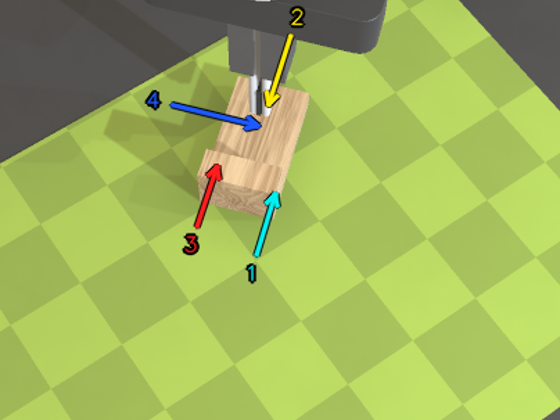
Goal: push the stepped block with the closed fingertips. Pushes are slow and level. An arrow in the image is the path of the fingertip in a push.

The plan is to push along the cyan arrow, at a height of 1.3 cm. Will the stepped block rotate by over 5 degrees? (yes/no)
yes
